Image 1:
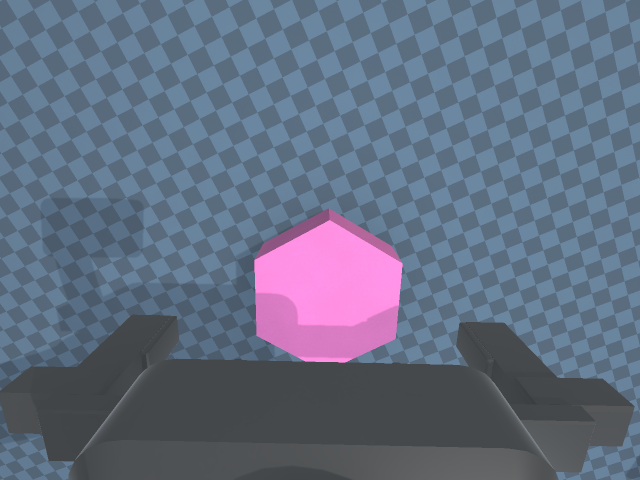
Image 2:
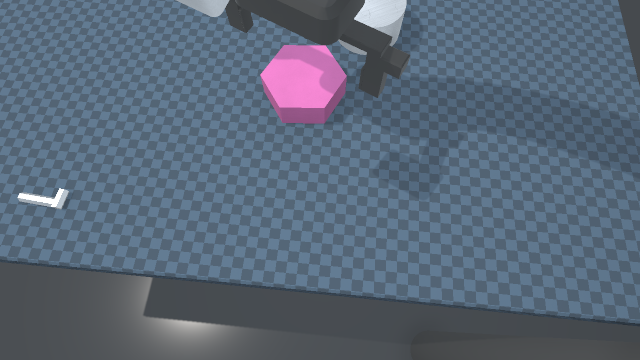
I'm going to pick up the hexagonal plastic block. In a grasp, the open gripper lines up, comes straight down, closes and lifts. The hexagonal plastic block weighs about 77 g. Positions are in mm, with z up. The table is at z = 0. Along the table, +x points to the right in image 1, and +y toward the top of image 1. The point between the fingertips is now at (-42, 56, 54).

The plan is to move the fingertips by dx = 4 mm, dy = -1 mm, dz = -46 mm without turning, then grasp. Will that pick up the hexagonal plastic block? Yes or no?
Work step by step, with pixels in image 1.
Open fingertips: (224, 281) and (430, 285)
Their height above the table: 8 mm
Way in: clear.
The fingers overlap it by 17 mm from their tips.
Width at the pads: 62 mm
Once gripped, the pads press on it head-on.
Weight: about 77 g
Center of mass: (326, 289), 1 mm horizontally from the middle of where it's gripped
The pads can hold that.
Answer: Yes

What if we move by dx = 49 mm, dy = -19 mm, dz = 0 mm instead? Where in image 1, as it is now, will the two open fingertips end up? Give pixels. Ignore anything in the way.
(316, 373) and (584, 379)

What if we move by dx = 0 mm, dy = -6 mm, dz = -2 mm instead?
(181, 339) and (454, 345)
